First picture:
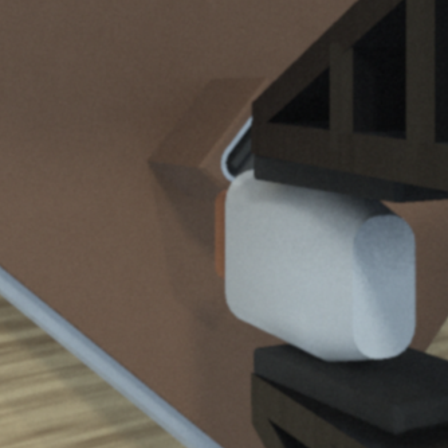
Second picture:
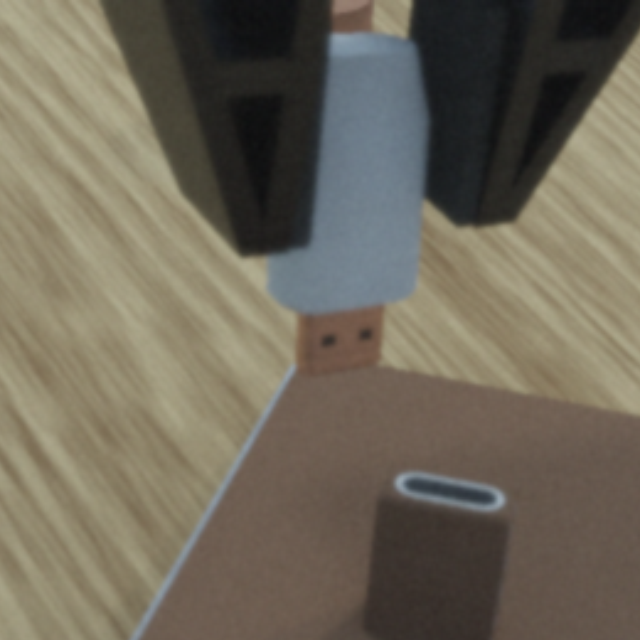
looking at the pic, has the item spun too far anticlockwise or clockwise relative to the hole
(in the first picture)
anticlockwise
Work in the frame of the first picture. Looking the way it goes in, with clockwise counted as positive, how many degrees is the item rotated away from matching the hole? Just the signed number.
-41
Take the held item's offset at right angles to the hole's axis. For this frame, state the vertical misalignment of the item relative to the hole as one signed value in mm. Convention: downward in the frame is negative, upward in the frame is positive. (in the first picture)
-9.4 mm
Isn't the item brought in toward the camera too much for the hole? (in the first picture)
Yes
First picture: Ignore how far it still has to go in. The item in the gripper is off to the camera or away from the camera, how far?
To the camera, 6.6 mm.
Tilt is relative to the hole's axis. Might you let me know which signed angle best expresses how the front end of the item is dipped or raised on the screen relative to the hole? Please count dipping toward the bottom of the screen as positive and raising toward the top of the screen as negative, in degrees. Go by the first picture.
-2°
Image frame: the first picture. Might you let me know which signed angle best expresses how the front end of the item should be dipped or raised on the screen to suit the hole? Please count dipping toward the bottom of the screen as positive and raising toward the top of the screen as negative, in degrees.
+2°
